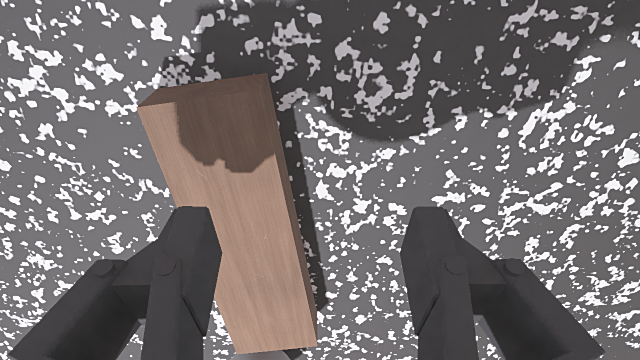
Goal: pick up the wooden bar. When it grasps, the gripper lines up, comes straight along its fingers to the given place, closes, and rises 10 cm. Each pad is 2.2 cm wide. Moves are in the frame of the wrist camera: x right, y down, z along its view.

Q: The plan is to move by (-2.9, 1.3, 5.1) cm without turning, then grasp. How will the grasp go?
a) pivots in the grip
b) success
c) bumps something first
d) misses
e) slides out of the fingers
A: b

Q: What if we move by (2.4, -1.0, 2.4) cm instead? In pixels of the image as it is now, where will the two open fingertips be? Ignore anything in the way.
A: (298, 195) and (454, 196)

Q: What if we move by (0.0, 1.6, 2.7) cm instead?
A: (235, 262) and (389, 261)

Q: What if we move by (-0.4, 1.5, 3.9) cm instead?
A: (232, 254) and (373, 254)

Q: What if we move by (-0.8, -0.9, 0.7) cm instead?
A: (198, 201) and (377, 202)

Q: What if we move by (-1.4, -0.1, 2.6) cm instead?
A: (197, 219) and (353, 219)
